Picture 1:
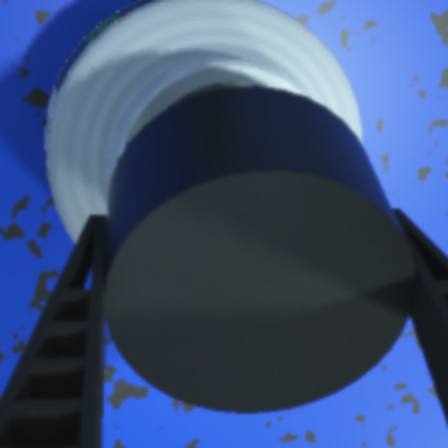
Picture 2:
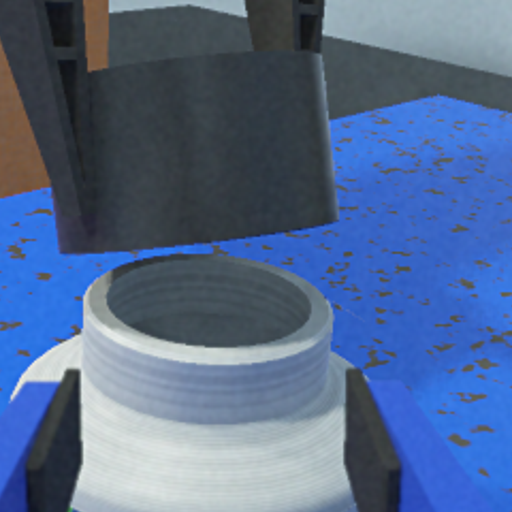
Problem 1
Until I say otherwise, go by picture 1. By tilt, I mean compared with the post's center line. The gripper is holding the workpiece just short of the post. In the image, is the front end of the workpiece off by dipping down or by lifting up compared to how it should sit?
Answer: up
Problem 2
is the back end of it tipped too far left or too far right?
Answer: left
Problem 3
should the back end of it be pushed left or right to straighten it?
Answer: right
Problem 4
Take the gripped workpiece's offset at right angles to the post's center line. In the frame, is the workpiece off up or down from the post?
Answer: down
